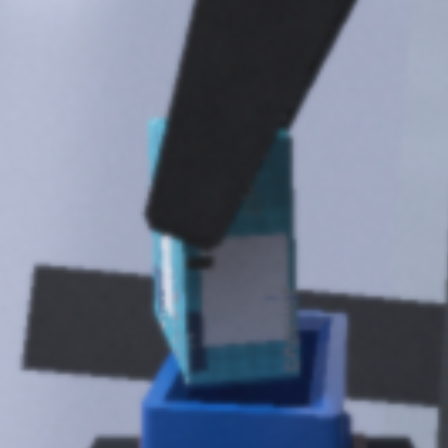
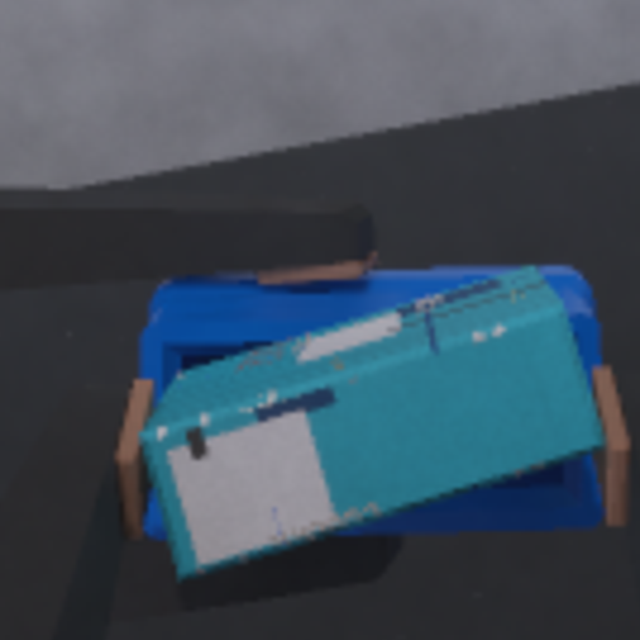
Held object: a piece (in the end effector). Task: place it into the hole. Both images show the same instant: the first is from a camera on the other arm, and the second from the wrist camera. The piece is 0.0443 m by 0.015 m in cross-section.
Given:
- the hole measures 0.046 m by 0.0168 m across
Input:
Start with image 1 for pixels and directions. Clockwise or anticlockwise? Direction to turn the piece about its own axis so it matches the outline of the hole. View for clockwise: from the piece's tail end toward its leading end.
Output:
clockwise

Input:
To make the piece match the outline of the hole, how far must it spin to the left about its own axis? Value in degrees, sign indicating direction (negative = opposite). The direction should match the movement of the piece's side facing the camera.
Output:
16

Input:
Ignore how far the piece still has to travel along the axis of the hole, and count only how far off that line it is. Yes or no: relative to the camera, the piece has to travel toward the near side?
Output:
Yes

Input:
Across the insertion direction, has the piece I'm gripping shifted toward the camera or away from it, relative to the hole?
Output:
It has shifted away from the camera.

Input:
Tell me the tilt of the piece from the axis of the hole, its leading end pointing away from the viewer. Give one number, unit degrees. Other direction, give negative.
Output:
-1

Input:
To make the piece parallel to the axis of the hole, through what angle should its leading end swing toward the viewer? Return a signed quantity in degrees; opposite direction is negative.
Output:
-1

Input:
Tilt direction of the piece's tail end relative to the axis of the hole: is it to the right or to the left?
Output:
left

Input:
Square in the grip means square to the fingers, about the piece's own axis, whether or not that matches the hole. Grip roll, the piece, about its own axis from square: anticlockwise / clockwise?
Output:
anticlockwise

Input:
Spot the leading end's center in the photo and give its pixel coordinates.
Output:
[219, 344]

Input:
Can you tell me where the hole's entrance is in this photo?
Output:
[258, 353]

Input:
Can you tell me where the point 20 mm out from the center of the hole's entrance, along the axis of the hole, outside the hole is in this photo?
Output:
[261, 221]

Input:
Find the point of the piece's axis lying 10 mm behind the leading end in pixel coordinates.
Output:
[217, 279]

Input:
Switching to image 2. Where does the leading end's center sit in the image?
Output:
[374, 378]

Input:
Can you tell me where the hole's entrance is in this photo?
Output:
[372, 426]

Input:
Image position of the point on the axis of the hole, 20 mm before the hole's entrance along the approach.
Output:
[371, 477]

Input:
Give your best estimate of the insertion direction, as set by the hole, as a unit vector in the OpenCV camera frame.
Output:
[-0.02, 0.03, 1.00]

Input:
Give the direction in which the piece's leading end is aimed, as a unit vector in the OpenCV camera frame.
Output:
[-0.02, 0.09, 1.00]

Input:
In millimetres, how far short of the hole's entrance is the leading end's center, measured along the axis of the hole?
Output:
0.9 mm

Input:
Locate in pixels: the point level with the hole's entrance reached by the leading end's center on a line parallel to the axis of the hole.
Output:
[374, 376]

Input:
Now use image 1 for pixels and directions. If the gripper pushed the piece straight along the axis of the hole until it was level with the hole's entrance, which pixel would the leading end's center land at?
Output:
[219, 350]

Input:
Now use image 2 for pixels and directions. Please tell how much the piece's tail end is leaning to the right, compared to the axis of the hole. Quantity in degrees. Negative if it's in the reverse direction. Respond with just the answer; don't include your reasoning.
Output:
0
